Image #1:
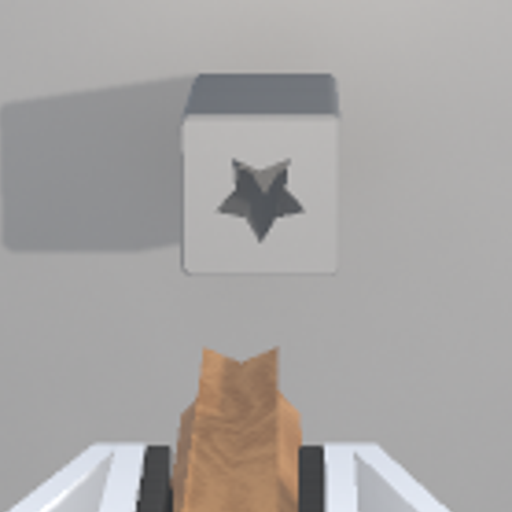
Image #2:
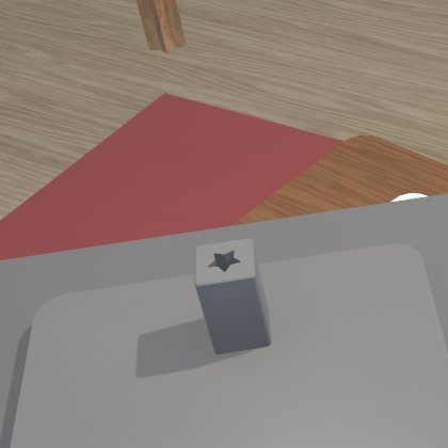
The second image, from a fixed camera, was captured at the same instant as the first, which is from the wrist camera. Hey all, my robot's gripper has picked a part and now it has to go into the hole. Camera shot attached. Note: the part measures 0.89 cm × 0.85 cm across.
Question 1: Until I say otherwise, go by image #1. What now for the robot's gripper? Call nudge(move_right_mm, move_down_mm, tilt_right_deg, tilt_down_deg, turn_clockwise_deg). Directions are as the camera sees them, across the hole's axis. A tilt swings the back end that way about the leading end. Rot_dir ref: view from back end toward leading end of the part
nudge(0.1, 0.1, -1, 0, 0)
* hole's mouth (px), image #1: [260, 196]
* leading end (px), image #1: [240, 395]
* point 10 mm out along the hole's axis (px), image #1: [258, 217]
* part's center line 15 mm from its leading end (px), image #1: [237, 462]
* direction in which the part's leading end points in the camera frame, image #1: [-0.01, -0.18, 0.98]
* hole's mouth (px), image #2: [224, 260]
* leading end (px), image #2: [167, 44]
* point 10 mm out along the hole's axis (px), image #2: [217, 235]
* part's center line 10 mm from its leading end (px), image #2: [158, 7]
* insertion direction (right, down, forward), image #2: [0.03, 0.74, 0.67]
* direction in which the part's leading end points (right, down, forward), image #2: [0.02, 0.75, 0.67]
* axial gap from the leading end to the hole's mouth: 71.3 mm
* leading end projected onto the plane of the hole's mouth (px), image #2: [223, 260]
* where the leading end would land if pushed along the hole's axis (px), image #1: [259, 195]
